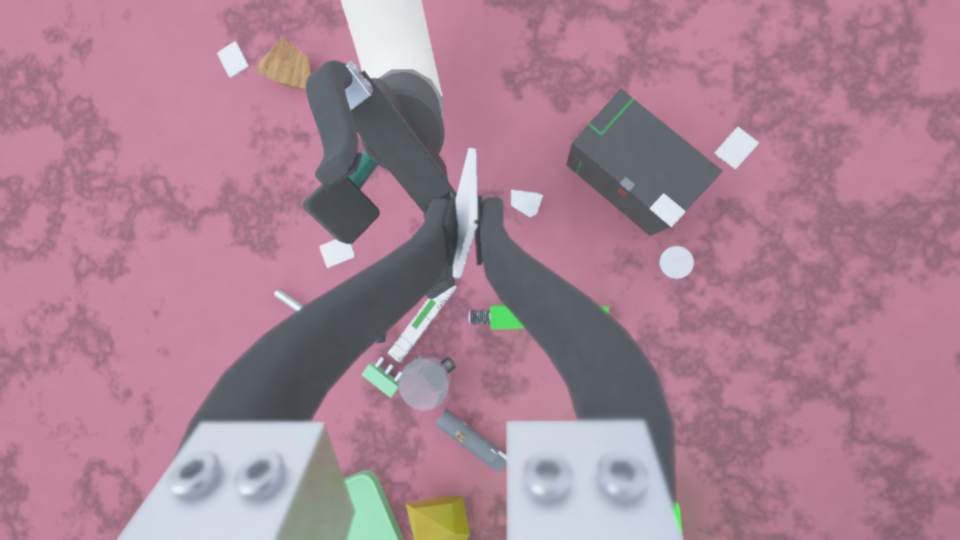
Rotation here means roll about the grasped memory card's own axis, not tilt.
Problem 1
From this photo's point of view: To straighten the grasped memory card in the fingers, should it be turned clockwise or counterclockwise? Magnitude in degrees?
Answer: counterclockwise, 17 degrees

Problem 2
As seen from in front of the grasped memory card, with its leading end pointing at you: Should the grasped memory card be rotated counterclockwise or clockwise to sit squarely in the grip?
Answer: clockwise
